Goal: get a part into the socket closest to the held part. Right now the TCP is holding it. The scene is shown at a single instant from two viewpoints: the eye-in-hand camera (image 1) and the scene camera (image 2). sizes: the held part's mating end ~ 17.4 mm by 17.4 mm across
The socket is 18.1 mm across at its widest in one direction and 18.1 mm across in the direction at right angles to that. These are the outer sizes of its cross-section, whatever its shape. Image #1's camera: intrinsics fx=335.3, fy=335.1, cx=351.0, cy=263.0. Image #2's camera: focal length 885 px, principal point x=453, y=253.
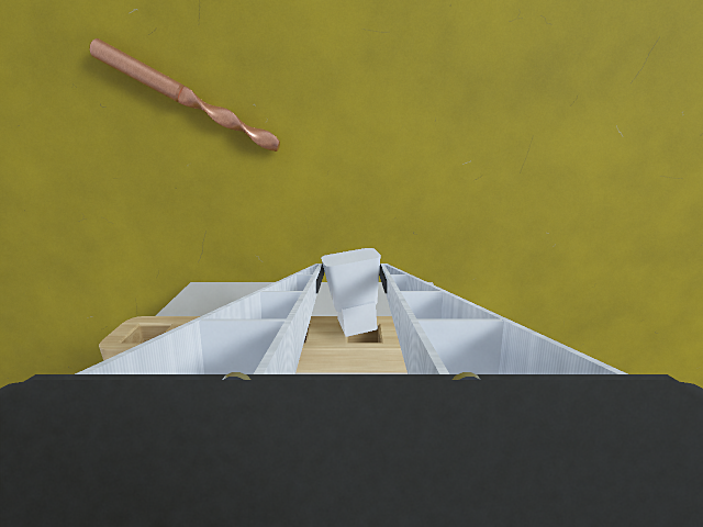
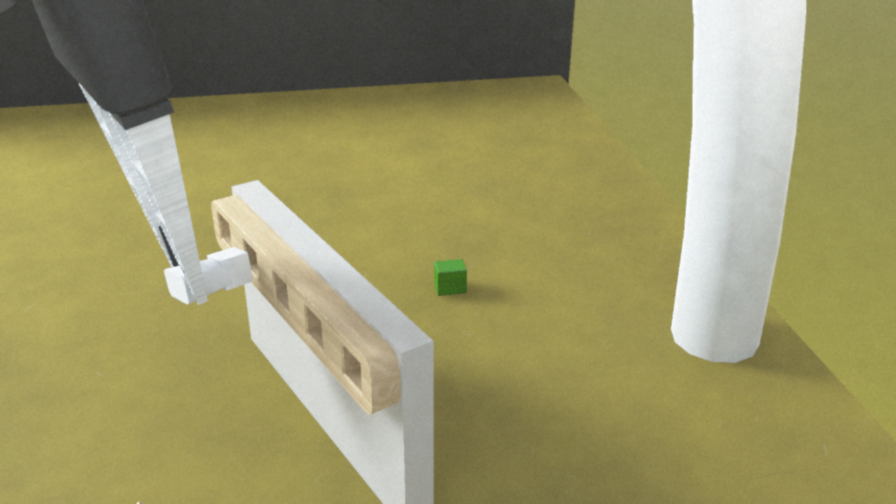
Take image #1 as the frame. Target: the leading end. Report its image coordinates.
x=357, y=325
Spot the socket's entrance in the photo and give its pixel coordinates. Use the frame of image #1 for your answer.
x=363, y=332
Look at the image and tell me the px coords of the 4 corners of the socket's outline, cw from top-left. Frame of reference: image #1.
x=347, y=323, x=378, y=323, x=381, y=342, x=347, y=342
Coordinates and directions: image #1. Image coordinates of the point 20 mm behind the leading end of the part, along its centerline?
x=354, y=292
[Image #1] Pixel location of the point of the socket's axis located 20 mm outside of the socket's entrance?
x=364, y=300
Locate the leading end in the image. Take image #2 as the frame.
x=244, y=263
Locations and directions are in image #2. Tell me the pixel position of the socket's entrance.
x=251, y=259
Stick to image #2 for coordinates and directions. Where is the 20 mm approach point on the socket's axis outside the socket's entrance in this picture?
x=217, y=269
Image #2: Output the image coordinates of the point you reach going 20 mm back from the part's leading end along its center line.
x=211, y=274
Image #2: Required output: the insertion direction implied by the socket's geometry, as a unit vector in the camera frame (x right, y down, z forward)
[0.83, -0.28, 0.49]
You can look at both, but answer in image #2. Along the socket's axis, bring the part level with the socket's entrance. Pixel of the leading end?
x=253, y=261
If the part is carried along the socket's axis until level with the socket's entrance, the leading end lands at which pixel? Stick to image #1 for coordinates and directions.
x=357, y=333
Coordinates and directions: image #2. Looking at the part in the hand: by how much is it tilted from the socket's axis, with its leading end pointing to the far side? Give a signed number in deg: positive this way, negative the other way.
5
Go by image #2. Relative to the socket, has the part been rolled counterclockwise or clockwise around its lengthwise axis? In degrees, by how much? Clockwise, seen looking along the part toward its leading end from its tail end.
15° counterclockwise
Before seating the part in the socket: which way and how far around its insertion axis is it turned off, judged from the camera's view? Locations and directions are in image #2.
counterclockwise 15°
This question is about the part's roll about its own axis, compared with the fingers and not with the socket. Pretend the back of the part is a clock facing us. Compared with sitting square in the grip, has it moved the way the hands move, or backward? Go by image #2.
It has moved backward, 15°.
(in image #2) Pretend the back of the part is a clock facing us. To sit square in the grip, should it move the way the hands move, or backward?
It should move the way the hands move, 15°.
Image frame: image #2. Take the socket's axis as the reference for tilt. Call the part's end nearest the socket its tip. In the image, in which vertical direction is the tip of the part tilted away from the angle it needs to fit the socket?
Up
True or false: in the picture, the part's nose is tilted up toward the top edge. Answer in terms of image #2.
True
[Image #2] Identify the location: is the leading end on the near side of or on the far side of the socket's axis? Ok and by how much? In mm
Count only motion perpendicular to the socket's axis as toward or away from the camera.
3.7 mm to the near side
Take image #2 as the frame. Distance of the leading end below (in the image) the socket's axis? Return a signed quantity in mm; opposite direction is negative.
1.0
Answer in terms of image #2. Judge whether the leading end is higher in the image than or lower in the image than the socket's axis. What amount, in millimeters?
1.0 mm lower
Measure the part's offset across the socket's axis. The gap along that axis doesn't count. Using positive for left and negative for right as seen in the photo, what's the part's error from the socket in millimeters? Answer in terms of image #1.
+3.6 mm
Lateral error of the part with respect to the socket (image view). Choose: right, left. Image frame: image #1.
Left
